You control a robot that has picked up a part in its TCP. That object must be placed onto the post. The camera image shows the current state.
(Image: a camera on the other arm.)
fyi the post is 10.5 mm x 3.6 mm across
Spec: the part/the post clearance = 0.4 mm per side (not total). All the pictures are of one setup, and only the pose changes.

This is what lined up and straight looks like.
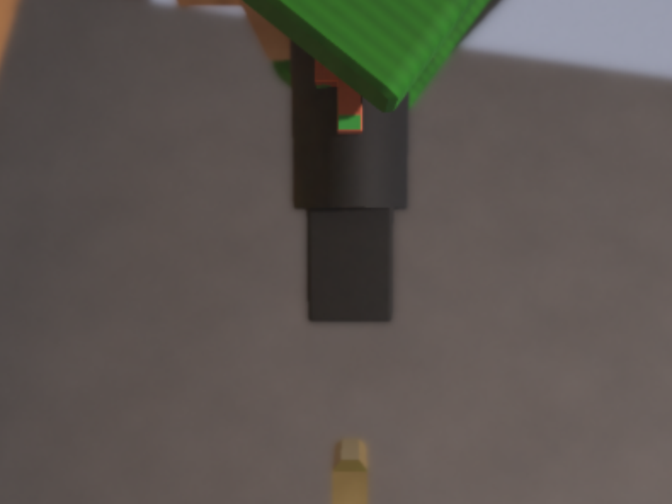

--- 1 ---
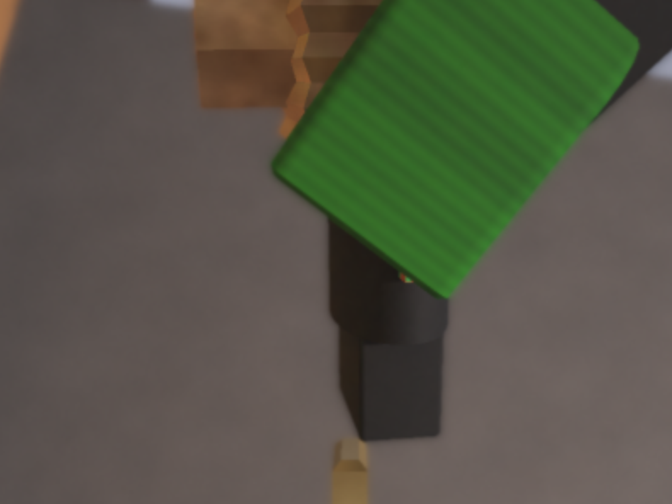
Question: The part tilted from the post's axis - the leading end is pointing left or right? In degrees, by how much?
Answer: 0°
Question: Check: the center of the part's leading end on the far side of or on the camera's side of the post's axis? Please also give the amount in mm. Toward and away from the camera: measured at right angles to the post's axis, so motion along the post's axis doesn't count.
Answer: 0 mm
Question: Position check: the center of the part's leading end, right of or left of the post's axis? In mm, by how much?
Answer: right, 4 mm
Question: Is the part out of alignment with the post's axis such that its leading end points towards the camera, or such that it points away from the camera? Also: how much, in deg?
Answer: away, 10°
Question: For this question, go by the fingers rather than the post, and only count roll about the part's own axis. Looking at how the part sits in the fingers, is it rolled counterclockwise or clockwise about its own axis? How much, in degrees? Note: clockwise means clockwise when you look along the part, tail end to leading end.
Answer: counterclockwise, 9°
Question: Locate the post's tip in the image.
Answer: (350, 448)

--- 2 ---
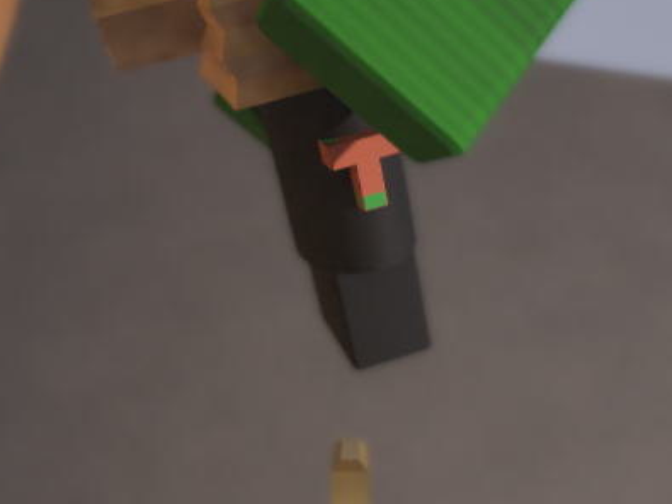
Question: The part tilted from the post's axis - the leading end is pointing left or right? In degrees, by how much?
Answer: right, 12°
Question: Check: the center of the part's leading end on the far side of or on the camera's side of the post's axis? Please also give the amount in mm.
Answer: far side, 2 mm
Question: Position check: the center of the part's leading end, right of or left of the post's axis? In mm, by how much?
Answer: right, 2 mm
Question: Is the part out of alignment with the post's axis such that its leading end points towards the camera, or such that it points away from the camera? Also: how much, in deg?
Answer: away, 18°
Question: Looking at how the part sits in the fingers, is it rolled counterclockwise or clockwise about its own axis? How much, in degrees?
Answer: clockwise, 3°
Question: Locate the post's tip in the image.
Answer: (350, 448)

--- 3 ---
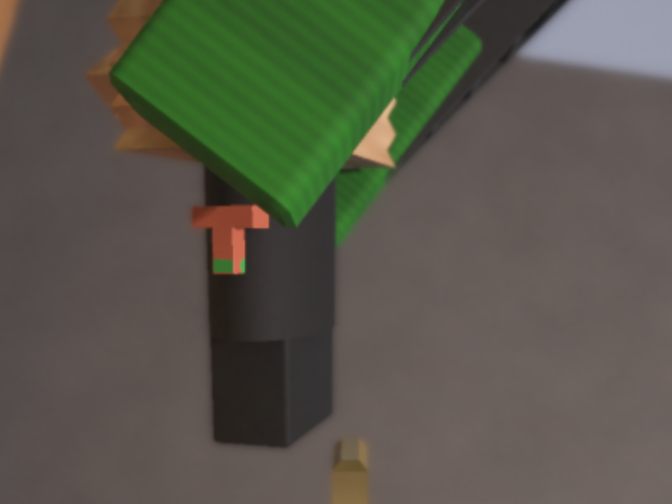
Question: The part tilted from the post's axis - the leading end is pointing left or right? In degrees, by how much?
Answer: 0°
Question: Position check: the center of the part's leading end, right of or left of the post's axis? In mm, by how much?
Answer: left, 7 mm
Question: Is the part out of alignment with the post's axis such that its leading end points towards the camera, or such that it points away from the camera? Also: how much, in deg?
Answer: 0°
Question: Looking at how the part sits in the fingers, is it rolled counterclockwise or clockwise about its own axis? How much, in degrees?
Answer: clockwise, 15°
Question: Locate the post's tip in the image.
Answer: (350, 448)

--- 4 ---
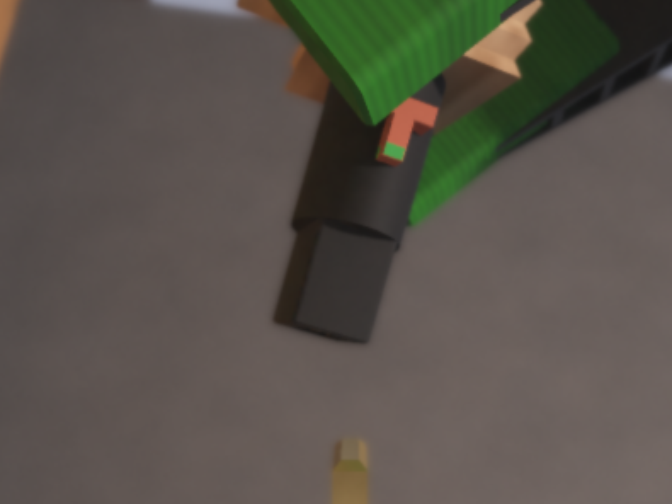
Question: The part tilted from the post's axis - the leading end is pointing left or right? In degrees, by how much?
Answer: left, 16°
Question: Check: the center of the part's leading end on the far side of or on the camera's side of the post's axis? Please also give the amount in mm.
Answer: far side, 3 mm
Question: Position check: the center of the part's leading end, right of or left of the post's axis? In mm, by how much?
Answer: left, 3 mm
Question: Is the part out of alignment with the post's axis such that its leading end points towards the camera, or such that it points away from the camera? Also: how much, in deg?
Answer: towards, 10°
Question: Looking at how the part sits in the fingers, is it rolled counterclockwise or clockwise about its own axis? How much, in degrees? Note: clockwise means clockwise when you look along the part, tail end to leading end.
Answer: counterclockwise, 23°
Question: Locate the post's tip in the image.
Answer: (350, 448)

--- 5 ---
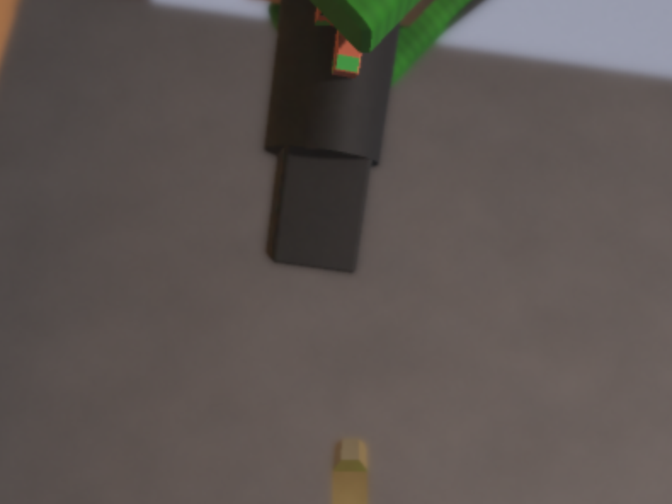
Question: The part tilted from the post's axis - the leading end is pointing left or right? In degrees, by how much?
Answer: left, 8°
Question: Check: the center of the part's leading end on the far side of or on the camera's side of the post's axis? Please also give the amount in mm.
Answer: 0 mm
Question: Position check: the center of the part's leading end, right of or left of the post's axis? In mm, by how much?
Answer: left, 4 mm
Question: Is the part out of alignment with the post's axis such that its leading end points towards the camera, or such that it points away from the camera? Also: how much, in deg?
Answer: 0°
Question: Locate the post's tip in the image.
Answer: (350, 448)

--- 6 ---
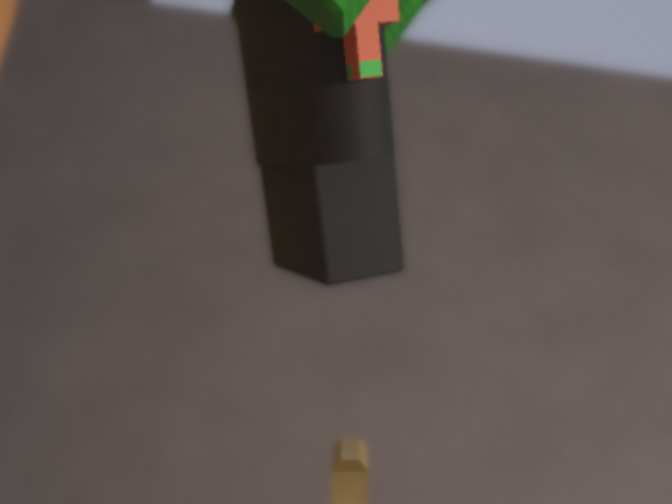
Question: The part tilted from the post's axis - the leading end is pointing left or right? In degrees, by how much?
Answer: right, 6°
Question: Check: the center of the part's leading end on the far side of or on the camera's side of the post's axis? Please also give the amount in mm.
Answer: camera's side, 3 mm
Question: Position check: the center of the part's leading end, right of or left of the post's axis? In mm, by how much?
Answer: left, 1 mm
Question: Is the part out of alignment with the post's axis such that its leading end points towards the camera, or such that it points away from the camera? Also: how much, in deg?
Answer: away, 7°
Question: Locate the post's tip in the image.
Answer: (350, 448)
